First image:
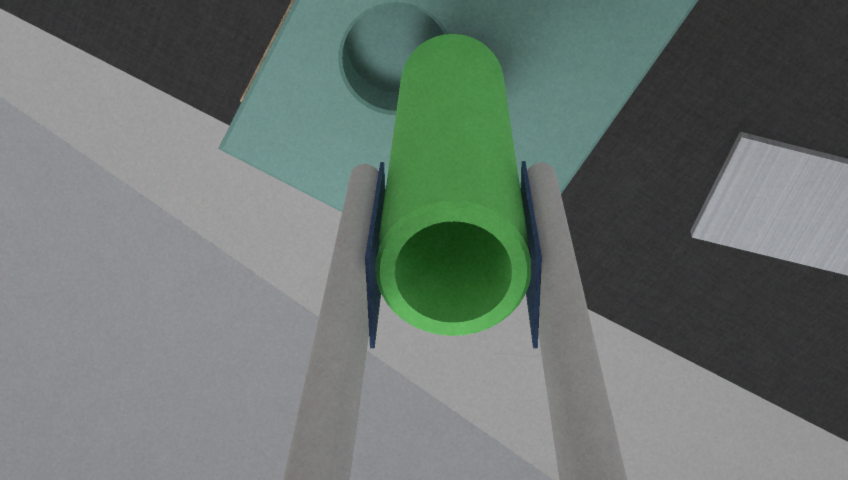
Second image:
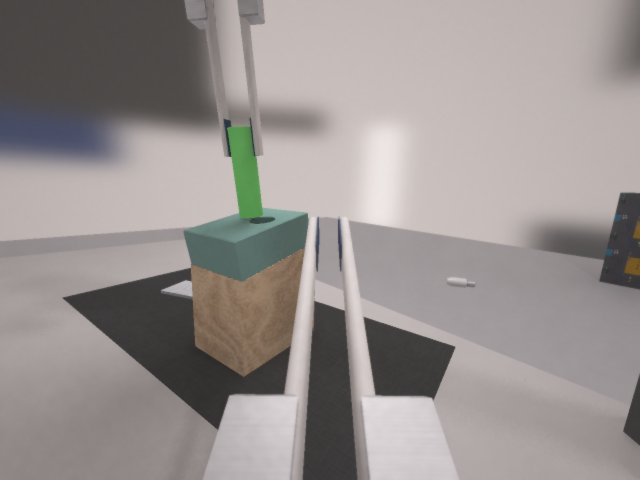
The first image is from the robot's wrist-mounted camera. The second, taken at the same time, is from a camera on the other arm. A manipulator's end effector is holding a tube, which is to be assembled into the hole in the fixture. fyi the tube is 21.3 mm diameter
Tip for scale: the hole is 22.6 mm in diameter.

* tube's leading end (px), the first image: x=452, y=84
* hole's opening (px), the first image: x=396, y=60
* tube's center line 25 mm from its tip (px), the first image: x=452, y=130
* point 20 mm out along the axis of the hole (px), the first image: x=394, y=90
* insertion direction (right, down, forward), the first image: [0.00, -0.46, 0.89]
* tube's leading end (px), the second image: x=251, y=215
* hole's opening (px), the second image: x=262, y=219
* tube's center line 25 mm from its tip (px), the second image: x=248, y=188
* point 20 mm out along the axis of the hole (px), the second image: x=259, y=198
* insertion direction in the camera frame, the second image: [0.07, 0.94, 0.34]
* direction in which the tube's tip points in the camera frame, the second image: [0.04, 0.95, 0.32]
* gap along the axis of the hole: 3.8 mm
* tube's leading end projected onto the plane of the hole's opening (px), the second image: x=252, y=219
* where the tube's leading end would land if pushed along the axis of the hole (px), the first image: x=451, y=79

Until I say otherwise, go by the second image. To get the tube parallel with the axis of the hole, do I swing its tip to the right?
yes

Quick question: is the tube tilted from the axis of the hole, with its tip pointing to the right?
no

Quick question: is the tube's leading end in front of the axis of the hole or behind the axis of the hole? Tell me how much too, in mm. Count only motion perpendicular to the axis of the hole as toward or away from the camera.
7.6 mm behind

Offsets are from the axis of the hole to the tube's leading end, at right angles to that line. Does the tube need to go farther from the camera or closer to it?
Closer to the camera, by 7.6 mm.

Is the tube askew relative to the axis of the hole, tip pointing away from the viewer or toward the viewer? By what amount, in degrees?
1° toward

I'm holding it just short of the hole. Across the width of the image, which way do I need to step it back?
To the right.

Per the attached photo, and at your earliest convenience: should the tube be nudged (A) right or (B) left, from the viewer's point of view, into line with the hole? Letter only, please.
A

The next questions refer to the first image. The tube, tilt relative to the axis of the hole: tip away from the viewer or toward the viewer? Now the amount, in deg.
1° toward
